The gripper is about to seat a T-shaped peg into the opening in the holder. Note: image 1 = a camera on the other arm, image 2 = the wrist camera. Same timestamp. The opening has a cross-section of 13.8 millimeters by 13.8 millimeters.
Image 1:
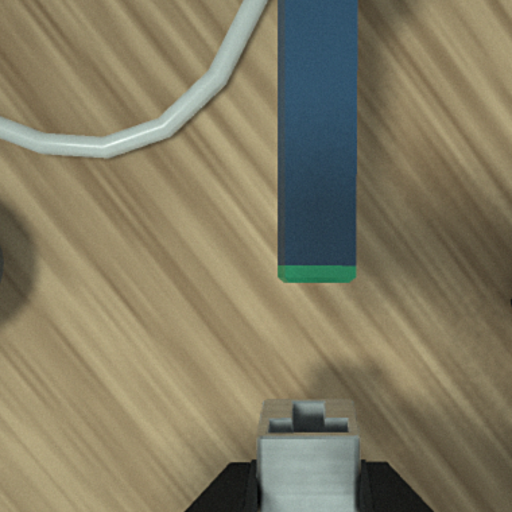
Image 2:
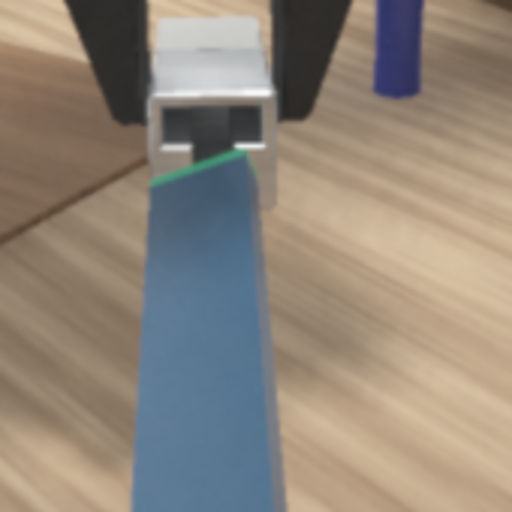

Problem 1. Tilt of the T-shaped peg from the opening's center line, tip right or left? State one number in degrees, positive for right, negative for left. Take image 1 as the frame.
0

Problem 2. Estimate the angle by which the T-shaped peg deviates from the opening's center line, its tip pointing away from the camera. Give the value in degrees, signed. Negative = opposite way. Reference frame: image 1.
-10

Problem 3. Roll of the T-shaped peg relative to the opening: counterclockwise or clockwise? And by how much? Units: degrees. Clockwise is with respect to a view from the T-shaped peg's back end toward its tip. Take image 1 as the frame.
Counterclockwise, 20 degrees

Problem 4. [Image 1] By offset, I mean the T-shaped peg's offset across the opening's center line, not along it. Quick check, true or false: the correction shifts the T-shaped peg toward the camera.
False

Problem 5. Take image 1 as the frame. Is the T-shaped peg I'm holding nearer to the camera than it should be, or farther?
It's nearer than it should be.
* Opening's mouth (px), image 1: (308, 415)
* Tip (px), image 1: (308, 282)
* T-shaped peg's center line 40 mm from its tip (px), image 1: (308, 39)
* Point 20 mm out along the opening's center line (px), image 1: (307, 307)
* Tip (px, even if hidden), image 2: (215, 201)
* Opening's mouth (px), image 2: (213, 154)
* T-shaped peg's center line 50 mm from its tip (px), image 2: (224, 474)
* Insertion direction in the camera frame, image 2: [-0.01, -0.34, 0.94]
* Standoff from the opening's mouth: 24.8 mm
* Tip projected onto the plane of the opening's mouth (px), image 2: (212, 142)
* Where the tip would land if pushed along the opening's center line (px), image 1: (308, 419)

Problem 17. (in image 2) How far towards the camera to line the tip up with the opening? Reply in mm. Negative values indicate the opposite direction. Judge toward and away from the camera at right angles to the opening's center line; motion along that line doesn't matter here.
-1.7

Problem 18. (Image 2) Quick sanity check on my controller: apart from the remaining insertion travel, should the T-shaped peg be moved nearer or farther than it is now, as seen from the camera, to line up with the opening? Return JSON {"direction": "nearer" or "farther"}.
{"direction": "farther"}
